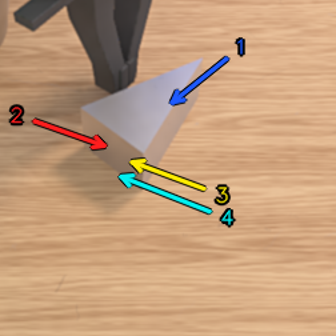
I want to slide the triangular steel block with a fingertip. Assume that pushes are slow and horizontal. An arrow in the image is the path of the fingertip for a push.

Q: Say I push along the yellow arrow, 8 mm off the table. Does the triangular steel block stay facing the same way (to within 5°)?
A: No.
